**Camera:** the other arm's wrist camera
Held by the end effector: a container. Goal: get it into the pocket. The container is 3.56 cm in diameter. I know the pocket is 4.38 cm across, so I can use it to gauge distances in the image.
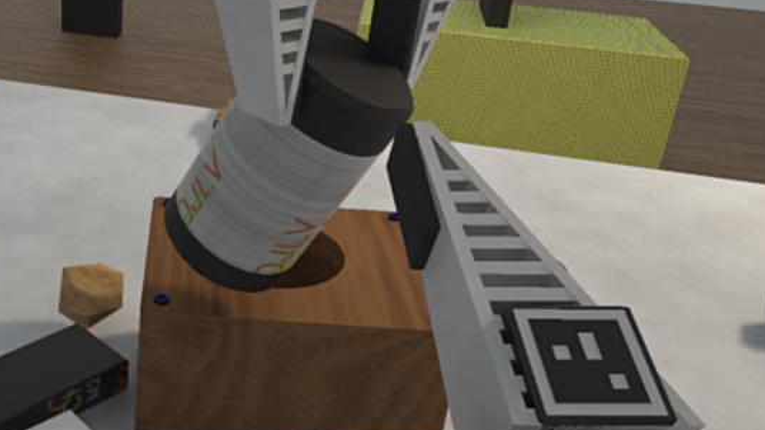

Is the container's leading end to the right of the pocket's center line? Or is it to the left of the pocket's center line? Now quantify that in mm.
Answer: 13.7 mm left
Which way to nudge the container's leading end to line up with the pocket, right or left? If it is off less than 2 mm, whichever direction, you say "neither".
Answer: right
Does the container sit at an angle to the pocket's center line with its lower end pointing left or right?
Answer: left
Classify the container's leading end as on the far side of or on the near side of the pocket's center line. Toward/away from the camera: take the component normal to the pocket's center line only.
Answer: near side
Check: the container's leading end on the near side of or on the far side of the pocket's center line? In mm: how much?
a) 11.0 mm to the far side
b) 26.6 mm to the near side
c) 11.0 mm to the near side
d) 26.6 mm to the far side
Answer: b
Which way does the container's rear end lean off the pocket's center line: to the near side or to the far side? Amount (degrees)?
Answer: 11.9 degrees to the near side
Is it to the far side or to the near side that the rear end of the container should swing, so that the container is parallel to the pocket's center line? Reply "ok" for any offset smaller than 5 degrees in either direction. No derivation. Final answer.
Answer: far side
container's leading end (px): x=221, y=243
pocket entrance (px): x=270, y=249
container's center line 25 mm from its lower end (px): x=268, y=177
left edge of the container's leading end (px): x=168, y=217
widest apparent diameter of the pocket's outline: 149 px
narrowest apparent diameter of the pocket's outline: 71 px
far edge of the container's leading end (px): x=230, y=209
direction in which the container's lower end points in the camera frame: [-0.43, 0.72, 0.55]
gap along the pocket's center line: 14.6 mm
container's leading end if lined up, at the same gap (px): x=275, y=205
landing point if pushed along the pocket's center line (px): x=217, y=291
